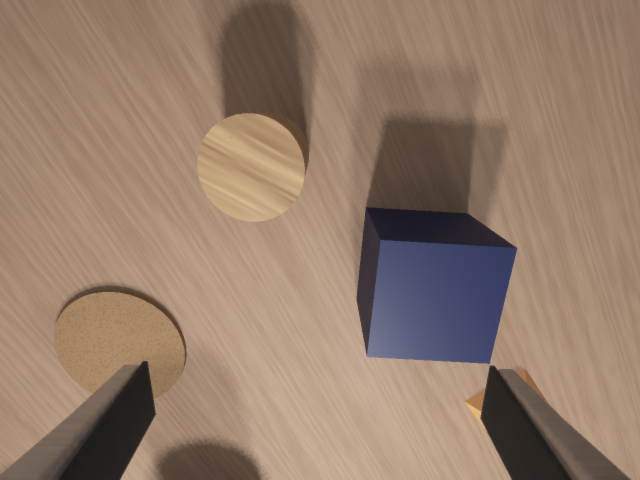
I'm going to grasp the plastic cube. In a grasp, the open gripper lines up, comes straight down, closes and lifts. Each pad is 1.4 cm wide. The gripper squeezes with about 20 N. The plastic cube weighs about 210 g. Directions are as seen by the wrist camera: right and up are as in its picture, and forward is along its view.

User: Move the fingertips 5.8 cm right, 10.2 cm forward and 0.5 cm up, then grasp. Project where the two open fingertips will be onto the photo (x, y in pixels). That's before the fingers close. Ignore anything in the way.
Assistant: [366, 294] and [514, 296]

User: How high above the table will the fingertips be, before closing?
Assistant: 5.6 cm

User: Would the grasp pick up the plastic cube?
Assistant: Yes.
